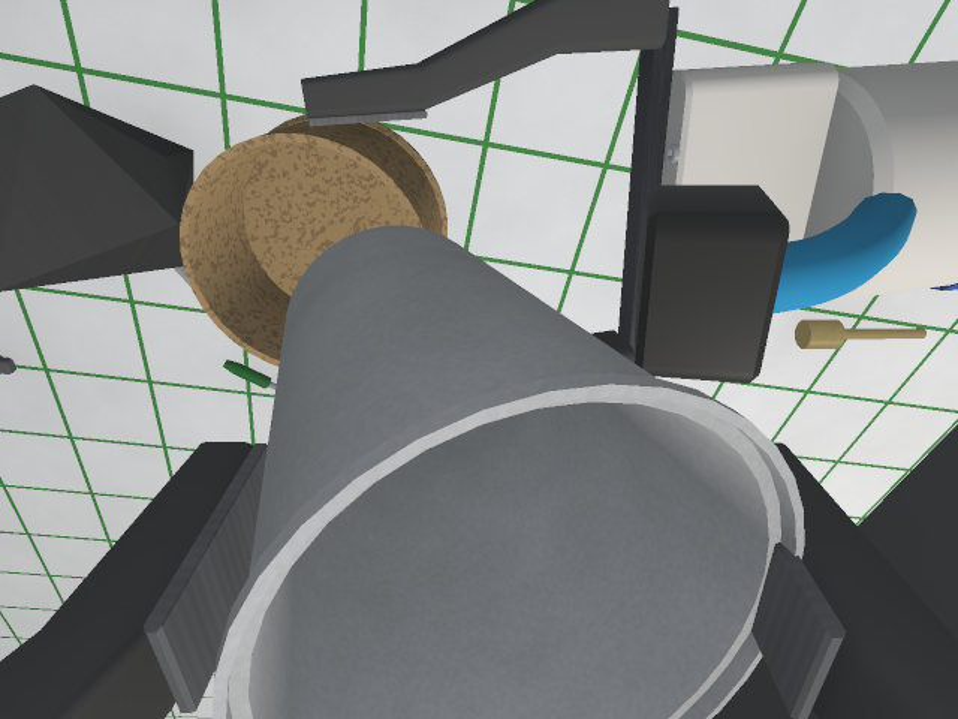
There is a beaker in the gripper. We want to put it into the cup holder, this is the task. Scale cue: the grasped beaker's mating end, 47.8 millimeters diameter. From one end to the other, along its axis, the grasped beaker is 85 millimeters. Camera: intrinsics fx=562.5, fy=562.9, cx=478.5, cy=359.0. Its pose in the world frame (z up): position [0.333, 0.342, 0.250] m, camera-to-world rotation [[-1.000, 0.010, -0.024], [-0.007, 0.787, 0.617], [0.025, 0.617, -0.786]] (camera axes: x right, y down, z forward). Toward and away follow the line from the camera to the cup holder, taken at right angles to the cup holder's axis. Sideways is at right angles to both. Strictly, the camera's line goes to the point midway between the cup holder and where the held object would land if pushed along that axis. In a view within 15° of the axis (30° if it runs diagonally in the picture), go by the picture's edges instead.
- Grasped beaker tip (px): (397, 332)
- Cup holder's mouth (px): (306, 266)
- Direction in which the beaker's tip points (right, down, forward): [-0.29, -0.40, 0.87]
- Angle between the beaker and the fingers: 18°
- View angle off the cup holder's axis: 26°
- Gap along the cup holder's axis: 14.2 mm
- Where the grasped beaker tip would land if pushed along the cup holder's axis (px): (405, 307)
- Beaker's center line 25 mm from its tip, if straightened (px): (377, 389)
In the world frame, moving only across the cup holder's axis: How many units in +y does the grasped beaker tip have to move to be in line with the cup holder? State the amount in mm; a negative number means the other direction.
-10.1
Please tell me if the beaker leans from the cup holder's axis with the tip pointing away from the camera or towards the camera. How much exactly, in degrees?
13° away
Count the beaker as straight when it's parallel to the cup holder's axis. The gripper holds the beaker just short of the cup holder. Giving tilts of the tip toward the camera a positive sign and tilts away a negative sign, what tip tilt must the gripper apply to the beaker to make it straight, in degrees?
+13°
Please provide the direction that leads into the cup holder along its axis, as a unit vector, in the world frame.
[-0.04, 0.17, -0.98]
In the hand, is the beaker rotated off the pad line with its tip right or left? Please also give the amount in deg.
18° left
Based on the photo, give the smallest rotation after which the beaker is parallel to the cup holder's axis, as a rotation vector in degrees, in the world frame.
[-3, 18, 3]
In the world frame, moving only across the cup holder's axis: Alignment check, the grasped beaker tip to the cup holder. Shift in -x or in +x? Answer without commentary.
+x
